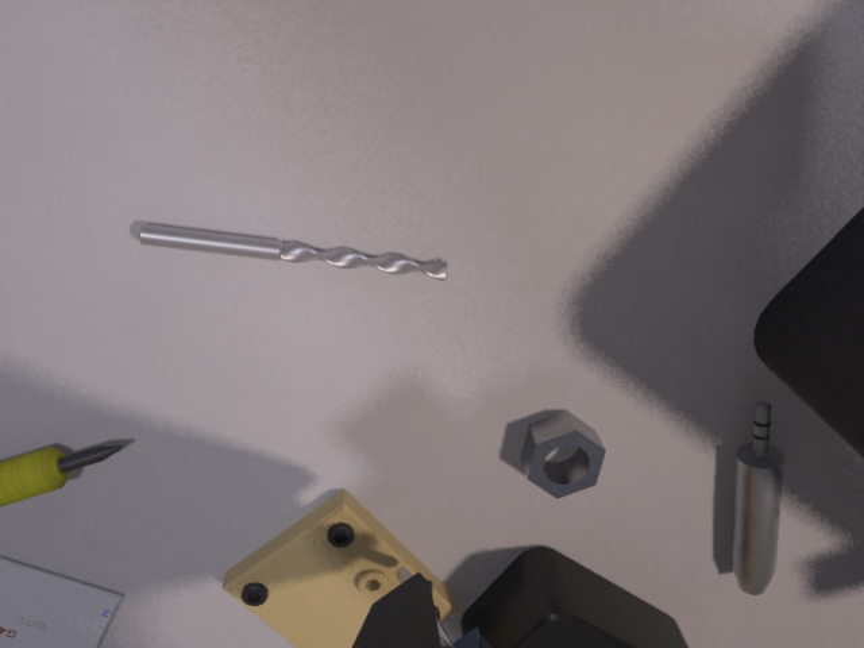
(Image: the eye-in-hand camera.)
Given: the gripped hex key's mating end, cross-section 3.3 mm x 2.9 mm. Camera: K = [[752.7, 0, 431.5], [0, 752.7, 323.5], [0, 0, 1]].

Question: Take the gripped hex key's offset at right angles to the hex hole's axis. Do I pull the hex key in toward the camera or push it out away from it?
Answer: Push it out away from the camera, 5.2 mm.

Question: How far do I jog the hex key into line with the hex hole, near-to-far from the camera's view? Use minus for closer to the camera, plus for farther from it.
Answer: +5.2 mm

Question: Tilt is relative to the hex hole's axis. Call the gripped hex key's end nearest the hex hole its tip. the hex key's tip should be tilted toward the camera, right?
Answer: yes

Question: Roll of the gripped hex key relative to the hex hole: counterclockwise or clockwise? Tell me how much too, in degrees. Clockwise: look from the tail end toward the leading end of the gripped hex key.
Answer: Hard to tell from this view: somewhere between 17.0 degrees clockwise and 13.0 degrees counterclockwise. A closer look or another angle would help.

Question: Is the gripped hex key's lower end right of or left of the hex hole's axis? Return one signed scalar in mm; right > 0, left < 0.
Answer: 6.9

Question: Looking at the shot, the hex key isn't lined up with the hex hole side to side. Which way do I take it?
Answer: Left

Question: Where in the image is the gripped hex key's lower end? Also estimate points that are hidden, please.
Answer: [401, 572]

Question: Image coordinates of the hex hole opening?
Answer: [372, 585]

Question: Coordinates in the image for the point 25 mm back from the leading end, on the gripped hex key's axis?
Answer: [436, 630]

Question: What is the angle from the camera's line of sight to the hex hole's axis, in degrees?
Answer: 43.3 degrees

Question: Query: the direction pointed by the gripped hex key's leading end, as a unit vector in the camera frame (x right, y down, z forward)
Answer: [-0.31, -0.16, 0.94]

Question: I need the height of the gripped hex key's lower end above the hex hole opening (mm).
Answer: 1.8 mm

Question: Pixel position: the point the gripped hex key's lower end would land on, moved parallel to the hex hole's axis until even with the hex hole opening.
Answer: [401, 566]
